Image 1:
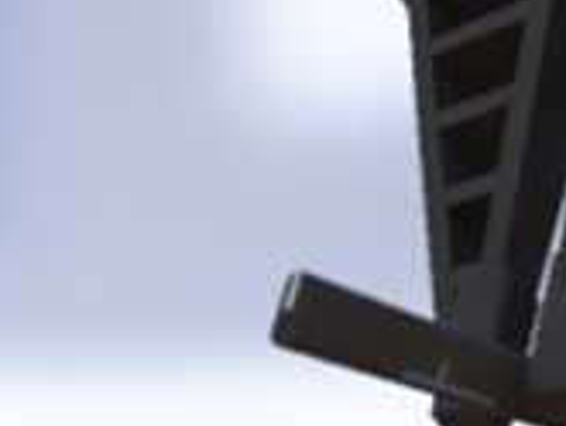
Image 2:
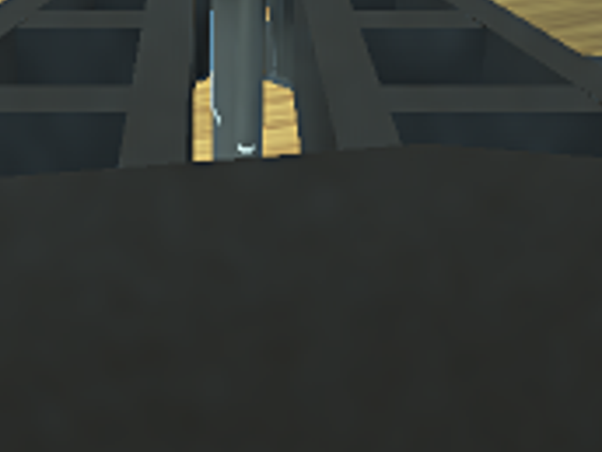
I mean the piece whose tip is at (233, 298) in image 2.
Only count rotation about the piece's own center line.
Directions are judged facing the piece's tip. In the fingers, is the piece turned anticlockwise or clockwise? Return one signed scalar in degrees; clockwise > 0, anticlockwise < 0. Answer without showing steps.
+22

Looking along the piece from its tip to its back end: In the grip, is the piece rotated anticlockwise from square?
No

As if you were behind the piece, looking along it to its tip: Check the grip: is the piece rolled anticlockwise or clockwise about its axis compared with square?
Anticlockwise

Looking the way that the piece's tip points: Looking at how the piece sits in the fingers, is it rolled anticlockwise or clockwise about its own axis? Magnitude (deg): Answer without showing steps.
Anticlockwise, 22°
